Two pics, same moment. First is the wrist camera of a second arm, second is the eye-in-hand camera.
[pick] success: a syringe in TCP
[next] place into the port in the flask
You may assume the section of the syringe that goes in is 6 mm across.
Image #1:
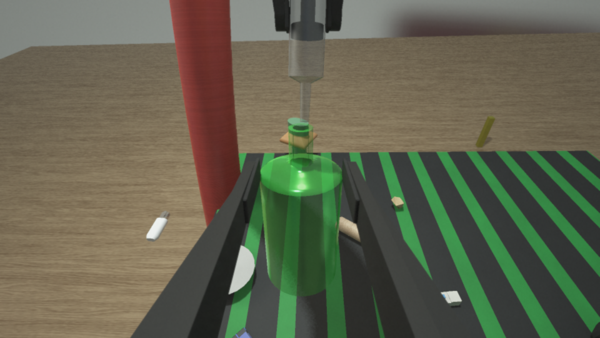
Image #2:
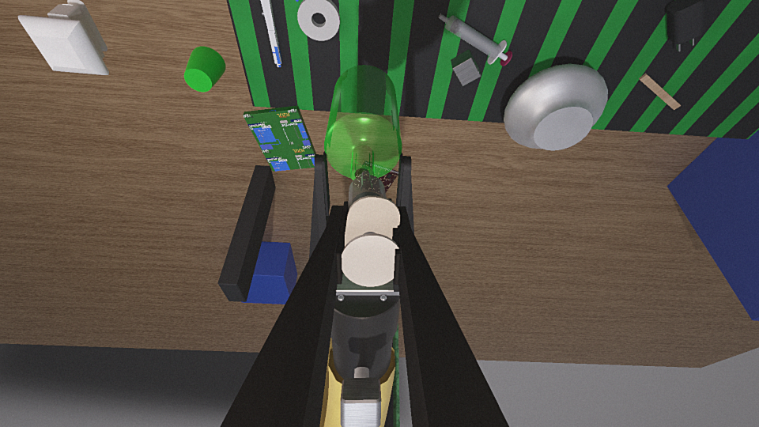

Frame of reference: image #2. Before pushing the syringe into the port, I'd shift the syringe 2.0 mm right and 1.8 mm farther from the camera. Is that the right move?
No. That move goes the wrong way. Swing the syringe's tail end 14.1° farther from the camera, pivoting on its leading end. Move the syringe 2.0 mm left and 1.8 mm farther from the camera. Then push it straight in.

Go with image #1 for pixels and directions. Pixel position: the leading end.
(304, 121)

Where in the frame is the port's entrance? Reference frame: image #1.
(300, 127)

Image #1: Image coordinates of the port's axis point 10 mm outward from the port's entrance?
(300, 109)

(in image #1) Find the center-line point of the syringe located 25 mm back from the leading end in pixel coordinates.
(306, 72)

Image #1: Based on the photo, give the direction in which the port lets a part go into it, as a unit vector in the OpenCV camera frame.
[0.01, 0.87, 0.49]

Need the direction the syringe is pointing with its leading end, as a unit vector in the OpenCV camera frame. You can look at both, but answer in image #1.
[-0.03, 0.97, 0.26]

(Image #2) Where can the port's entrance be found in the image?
(362, 174)

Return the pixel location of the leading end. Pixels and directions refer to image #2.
(365, 174)

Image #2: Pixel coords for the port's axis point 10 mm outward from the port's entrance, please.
(361, 185)

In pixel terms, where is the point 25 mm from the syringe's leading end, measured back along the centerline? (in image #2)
(367, 193)

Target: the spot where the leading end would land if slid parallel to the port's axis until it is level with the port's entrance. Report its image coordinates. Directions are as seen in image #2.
(365, 172)

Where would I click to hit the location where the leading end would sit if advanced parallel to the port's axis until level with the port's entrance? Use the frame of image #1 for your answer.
(304, 126)
